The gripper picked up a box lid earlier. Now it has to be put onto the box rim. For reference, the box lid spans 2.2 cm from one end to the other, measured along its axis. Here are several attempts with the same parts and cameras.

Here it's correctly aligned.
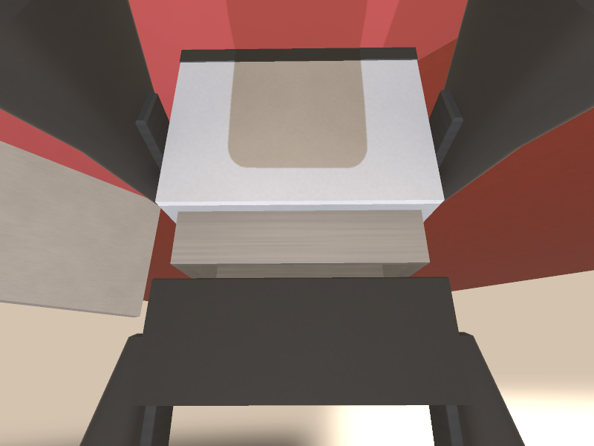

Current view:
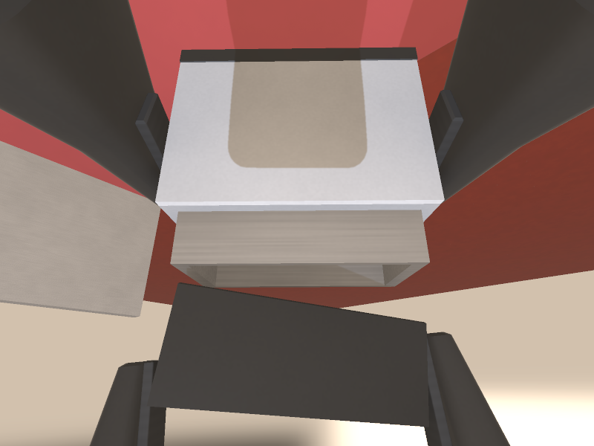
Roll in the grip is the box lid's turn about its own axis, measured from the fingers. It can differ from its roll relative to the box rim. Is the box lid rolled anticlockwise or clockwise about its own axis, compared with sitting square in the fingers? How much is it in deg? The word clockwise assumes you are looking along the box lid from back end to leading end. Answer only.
clockwise, 17°

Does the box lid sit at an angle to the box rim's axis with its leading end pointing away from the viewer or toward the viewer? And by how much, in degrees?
toward, 1°
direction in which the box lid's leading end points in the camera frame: [0.12, -0.93, 0.36]

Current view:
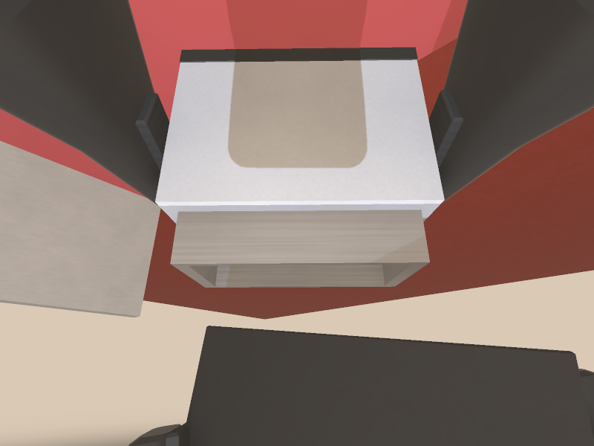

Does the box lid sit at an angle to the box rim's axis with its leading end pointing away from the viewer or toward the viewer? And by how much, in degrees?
away, 2°
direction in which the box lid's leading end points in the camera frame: [0.11, -0.91, 0.39]

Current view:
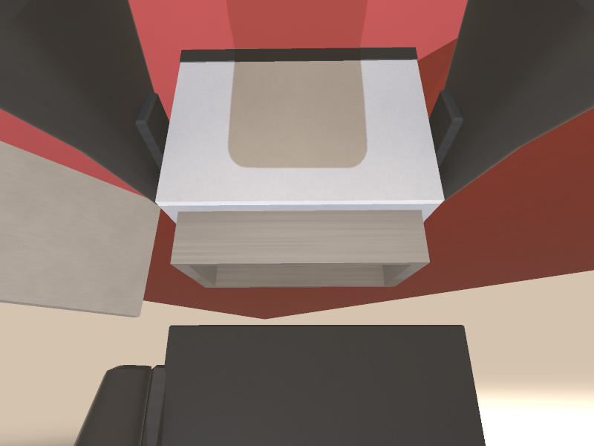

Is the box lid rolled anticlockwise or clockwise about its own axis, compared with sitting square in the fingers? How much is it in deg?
anticlockwise, 20°

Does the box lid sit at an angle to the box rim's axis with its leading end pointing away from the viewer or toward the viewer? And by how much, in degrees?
toward, 2°
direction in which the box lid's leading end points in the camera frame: [-0.01, -0.94, 0.34]

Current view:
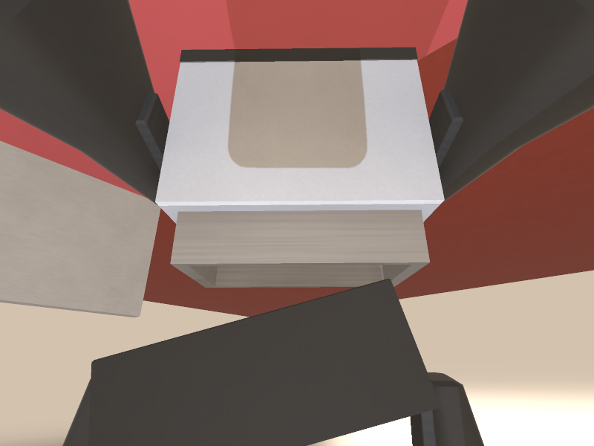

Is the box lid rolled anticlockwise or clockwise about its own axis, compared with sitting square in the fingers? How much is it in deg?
anticlockwise, 1°

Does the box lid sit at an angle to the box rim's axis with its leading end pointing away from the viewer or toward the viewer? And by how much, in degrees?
away, 6°
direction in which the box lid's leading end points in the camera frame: [-0.24, -0.86, 0.44]

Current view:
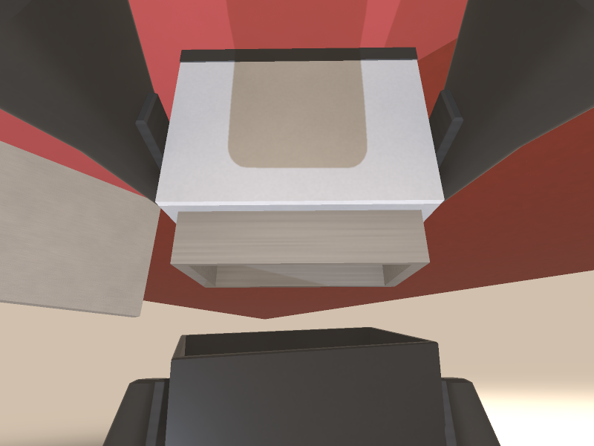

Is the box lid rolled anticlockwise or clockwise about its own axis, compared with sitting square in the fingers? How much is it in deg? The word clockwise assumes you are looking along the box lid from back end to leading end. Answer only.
clockwise, 17°

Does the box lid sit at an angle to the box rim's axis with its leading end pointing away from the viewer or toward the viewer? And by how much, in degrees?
toward, 10°
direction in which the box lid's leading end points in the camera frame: [0.00, -0.98, 0.20]

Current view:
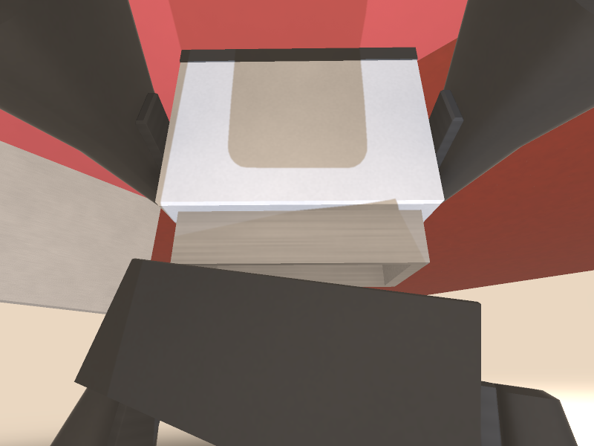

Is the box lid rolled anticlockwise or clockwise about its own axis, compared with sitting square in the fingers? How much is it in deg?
0°

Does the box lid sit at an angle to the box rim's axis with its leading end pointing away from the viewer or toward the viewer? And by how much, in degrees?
away, 2°
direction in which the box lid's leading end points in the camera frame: [0.23, -0.89, 0.40]
